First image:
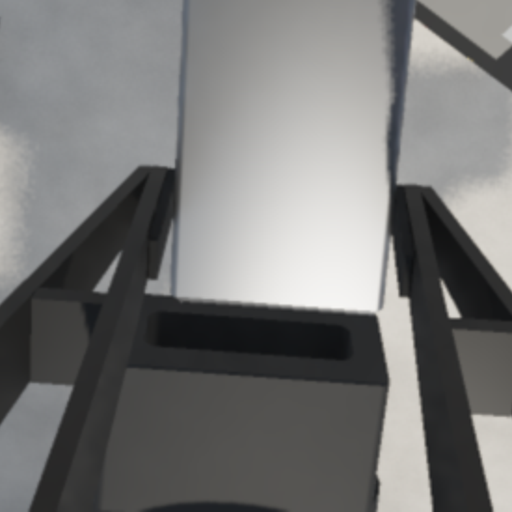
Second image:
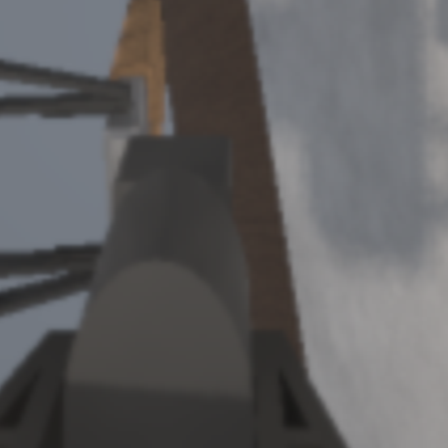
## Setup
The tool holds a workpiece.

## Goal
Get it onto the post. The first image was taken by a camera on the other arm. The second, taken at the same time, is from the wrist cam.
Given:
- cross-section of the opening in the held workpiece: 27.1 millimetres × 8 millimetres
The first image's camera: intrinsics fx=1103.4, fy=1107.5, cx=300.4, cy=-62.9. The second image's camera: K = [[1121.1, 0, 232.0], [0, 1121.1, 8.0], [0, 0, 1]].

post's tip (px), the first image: (276, 299)
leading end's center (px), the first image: (249, 335)
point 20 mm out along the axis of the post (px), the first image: (266, 438)
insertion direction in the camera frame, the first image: [0.07, -0.96, -0.28]
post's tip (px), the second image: (125, 203)
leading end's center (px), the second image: (179, 242)
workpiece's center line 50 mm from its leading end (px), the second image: (160, 415)
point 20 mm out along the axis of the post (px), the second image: (119, 246)
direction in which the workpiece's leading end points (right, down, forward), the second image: [0.00, -0.20, 0.98]
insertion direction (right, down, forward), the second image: [-0.05, -0.16, 0.99]
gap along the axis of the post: 11.7 mm
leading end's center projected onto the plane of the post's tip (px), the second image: (179, 217)
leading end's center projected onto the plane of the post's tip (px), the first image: (254, 256)
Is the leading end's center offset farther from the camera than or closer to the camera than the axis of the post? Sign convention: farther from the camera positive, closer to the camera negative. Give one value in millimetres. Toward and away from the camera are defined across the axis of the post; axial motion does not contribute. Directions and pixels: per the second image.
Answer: 2.0
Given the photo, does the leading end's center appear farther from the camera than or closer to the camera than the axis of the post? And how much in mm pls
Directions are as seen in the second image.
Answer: farther, 2.0 mm
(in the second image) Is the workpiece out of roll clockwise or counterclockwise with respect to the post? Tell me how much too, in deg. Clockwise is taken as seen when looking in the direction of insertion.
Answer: clockwise, 2.8°
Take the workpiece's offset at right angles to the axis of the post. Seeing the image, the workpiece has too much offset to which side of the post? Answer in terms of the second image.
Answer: The right
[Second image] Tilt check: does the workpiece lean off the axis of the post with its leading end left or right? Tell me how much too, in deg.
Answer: right, 2.7°
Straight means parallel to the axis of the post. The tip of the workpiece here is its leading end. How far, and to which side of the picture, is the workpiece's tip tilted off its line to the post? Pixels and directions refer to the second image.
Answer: 2.7° to the right
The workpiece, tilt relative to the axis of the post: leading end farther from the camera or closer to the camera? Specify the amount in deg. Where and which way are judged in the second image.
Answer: closer, 2.4°
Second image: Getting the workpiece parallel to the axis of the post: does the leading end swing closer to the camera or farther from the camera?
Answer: farther
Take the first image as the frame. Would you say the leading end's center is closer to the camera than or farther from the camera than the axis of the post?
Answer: farther
